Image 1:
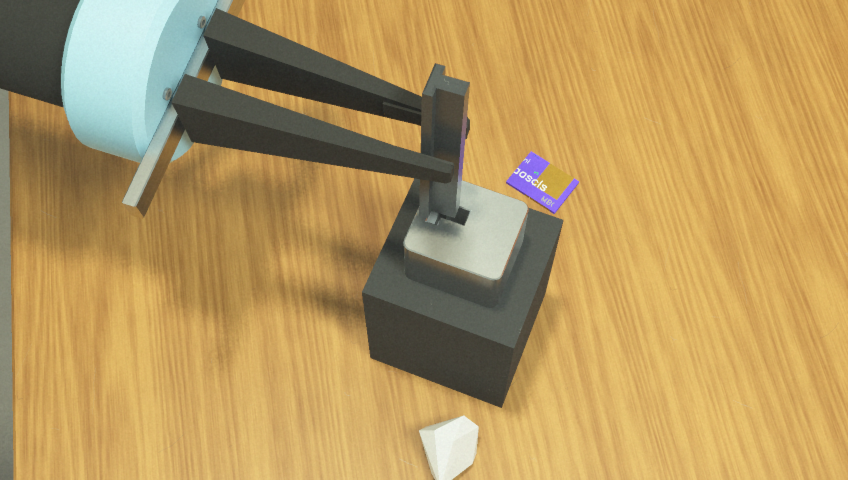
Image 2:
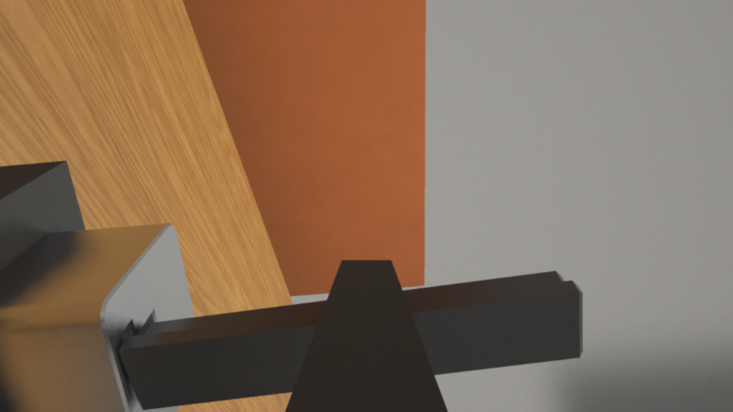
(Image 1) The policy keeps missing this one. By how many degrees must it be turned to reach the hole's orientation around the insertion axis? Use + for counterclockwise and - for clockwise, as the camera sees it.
-3°
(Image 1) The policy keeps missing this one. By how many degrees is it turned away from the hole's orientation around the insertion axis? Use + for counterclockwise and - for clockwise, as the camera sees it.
3°
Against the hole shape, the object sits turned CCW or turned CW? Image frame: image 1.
CCW
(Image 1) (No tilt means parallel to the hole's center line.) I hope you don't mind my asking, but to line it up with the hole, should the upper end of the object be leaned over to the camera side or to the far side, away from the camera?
Camera side
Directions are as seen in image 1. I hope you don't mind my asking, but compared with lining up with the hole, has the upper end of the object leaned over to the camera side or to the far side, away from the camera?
Far side
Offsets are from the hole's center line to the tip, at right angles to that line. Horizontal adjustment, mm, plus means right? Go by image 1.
4 mm
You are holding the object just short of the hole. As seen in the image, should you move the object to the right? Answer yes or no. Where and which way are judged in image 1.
Yes
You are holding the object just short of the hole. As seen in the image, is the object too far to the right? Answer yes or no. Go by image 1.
No
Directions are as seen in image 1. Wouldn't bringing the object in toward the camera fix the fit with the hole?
Yes
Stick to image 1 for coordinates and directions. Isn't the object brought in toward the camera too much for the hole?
No
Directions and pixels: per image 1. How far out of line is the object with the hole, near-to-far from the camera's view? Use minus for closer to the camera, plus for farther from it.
+1 mm
